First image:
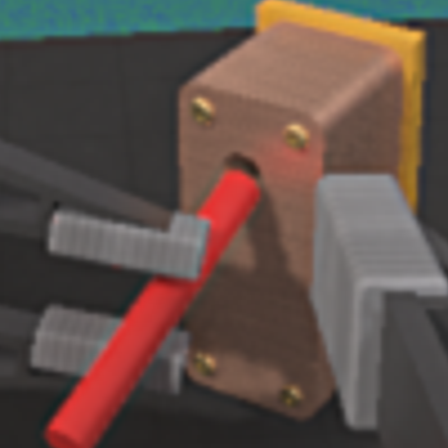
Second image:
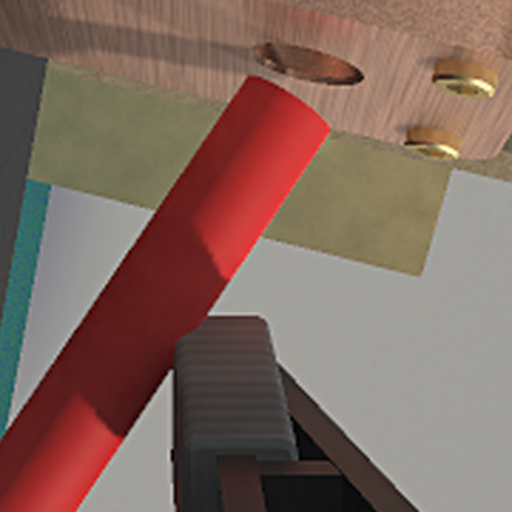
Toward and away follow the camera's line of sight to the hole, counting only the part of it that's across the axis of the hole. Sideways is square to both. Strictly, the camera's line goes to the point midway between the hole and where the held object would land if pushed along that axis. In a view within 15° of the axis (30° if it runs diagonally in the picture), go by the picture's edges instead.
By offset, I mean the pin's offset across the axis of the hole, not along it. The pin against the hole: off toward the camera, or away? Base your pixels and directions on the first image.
toward the camera
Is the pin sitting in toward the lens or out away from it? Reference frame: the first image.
in
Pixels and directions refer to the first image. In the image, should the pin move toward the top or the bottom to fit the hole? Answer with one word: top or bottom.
top
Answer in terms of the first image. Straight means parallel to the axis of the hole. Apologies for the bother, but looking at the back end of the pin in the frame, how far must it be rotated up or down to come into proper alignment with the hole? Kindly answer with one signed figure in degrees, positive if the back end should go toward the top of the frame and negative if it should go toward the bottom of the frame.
+14°
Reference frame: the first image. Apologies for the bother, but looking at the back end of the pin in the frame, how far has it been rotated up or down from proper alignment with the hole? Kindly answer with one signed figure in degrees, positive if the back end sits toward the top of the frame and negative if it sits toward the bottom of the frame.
-14°
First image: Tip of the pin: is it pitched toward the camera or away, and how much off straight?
Toward, 14°
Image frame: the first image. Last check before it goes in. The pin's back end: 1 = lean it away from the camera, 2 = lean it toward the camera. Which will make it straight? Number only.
2
